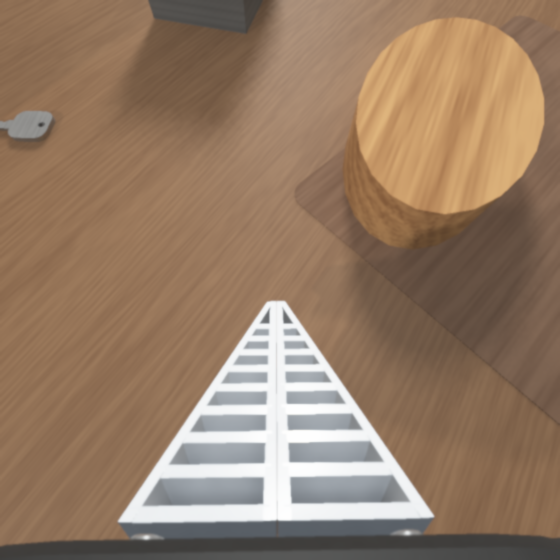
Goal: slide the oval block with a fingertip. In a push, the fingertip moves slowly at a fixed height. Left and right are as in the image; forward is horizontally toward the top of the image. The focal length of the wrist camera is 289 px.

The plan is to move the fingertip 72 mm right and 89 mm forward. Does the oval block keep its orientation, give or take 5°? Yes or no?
Yes
